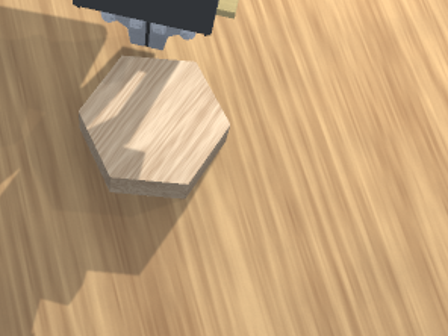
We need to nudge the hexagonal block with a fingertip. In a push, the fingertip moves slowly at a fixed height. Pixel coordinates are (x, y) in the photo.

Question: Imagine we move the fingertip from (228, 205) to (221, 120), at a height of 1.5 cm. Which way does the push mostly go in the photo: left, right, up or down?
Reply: up

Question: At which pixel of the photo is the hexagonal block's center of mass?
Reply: (153, 126)

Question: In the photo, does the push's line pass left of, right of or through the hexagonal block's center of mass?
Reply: Right of it

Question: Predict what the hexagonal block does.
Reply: It slides, and turns counterclockwise by about 25° (seen from above).
